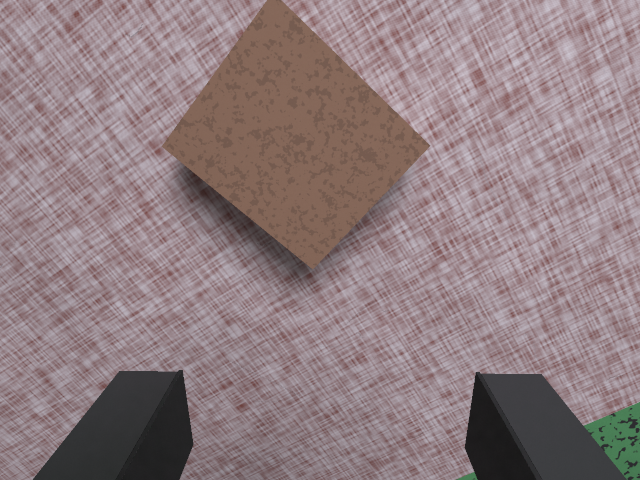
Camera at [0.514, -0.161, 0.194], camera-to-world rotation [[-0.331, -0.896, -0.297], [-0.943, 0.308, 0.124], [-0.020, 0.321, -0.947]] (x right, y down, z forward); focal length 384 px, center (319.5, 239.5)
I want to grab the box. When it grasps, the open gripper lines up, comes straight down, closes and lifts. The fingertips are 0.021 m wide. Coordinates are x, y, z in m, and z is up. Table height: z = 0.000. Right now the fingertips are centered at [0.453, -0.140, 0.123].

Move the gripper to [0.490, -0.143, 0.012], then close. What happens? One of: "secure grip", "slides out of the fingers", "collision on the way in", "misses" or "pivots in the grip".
collision on the way in
